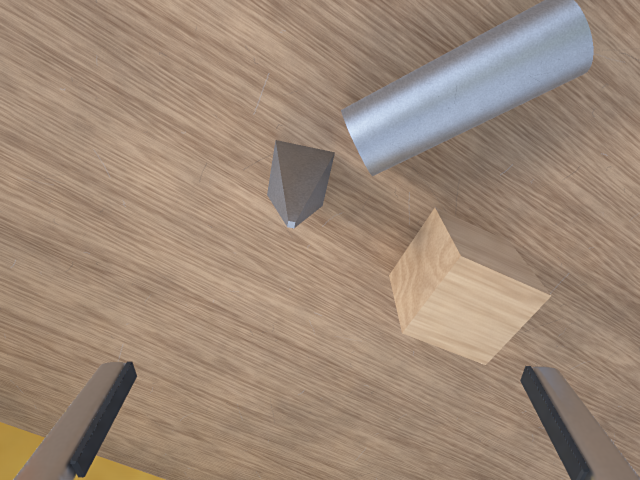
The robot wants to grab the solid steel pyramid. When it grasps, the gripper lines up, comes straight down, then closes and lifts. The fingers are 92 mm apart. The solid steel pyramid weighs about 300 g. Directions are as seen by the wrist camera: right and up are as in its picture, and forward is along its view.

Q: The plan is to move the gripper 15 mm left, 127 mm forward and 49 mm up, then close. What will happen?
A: It's held firmly, and lifts cleanly.

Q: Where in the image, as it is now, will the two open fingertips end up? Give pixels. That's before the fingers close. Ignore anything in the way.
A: [212, 207] and [379, 208]

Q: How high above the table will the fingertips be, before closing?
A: 49 mm

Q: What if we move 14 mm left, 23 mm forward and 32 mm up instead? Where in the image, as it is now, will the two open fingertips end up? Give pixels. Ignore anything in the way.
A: [123, 234] and [433, 236]

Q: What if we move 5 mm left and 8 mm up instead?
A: [116, 335] and [503, 338]

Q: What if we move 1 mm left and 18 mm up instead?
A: [131, 294] and [518, 297]

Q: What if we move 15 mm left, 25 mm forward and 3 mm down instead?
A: [124, 350] and [431, 353]

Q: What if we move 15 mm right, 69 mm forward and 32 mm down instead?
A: [249, 393] and [474, 396]

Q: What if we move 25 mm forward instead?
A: [172, 342] and [480, 345]

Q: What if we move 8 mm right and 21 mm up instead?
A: [166, 282] and [554, 285]

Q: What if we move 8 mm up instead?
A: [135, 336] and [522, 340]
